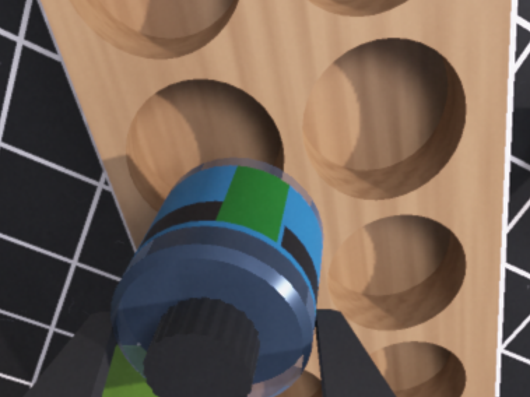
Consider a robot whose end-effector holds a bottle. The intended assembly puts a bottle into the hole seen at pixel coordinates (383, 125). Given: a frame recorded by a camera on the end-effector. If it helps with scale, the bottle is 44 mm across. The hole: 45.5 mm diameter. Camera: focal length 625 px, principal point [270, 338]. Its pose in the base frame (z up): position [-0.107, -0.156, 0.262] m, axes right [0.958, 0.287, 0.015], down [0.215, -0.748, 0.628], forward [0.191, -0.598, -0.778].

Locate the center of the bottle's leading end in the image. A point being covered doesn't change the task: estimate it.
[242, 232]
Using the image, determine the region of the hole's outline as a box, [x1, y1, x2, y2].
[302, 38, 465, 200]
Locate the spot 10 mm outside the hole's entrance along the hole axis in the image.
[389, 139]
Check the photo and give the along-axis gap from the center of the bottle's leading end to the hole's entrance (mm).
23 mm
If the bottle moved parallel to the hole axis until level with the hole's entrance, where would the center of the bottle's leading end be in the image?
[244, 195]
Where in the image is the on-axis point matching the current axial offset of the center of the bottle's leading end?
[397, 158]
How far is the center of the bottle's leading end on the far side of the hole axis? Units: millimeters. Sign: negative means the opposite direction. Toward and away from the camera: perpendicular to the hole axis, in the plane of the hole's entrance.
13
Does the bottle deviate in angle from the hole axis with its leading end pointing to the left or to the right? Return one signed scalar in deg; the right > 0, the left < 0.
7.4
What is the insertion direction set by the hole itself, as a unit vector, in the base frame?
[0.00, 0.00, -1.00]
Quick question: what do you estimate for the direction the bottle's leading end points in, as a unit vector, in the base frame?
[0.13, 0.03, -0.99]
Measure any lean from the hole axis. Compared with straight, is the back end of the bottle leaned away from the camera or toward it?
Toward the camera
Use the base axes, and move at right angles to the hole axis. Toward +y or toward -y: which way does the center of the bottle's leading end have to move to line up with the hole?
+y
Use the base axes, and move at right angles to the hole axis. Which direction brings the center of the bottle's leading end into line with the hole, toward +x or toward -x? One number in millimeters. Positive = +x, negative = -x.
32
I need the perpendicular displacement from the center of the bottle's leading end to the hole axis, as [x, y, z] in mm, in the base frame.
[31.8, 31.2, 0.0]
